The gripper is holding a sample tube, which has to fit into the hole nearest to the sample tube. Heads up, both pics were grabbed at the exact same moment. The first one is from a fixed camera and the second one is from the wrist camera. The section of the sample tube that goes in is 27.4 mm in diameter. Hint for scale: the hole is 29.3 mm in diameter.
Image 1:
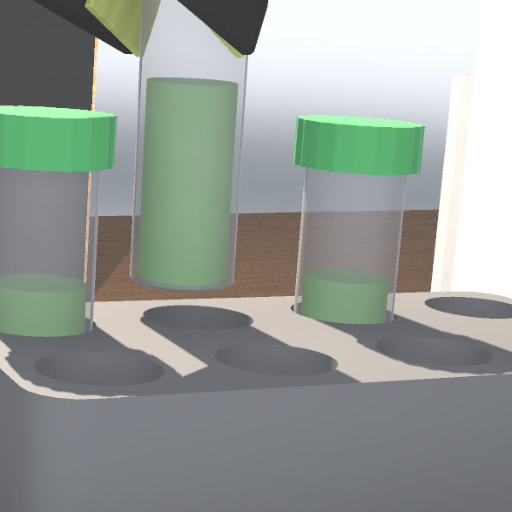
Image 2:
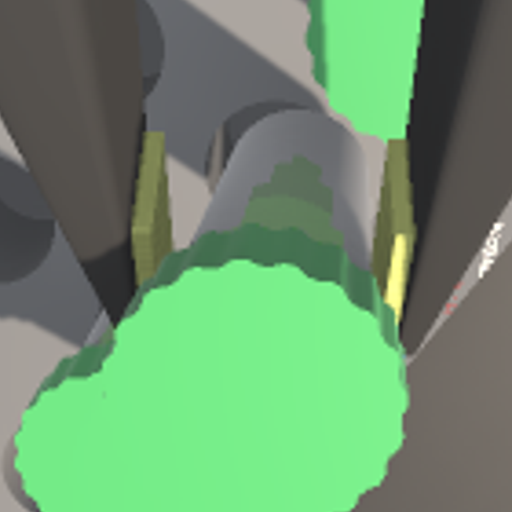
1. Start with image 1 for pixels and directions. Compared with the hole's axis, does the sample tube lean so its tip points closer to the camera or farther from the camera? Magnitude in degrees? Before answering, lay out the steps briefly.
If it were straight, the sample tube would be seen about 79° from end-on
It's seen about 77° from end-on
Its back end leans 79 - 77 = 2° closer to the camera, so its tip points farther from the camera
So: farther, 2°
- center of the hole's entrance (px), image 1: x=198, y=317
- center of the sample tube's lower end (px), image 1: x=181, y=281
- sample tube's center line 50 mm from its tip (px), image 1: x=192, y=90
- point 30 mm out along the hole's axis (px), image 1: x=205, y=204
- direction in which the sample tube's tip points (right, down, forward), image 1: [-0.05, 0.97, 0.24]
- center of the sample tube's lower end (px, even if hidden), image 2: x=299, y=177
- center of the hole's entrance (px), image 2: x=276, y=171
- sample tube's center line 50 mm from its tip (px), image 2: x=280, y=266
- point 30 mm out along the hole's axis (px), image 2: x=265, y=220
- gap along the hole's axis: 8.9 mm
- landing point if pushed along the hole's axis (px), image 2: x=301, y=165
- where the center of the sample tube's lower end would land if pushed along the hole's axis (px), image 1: x=179, y=314
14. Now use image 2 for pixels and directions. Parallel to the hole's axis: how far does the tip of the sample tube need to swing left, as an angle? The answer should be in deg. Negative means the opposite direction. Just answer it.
+1
